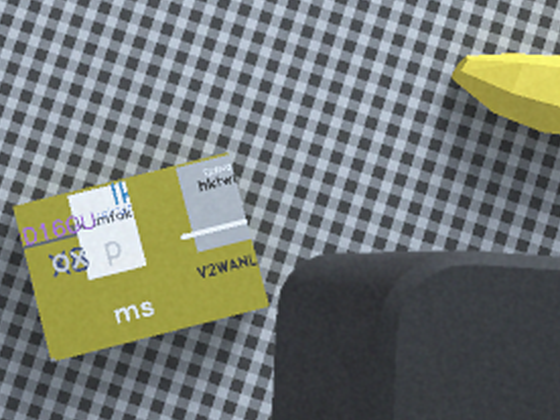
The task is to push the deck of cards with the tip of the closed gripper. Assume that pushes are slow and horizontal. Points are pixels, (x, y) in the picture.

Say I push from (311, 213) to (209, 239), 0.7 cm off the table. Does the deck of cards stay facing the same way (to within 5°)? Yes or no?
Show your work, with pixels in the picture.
In the picture, it goes mostly left.
The center of mass is at (138, 256).
The push's line passes through the center of mass.
Pushing left, through the center of mass, slides it with almost no turn.
Answer: Yes
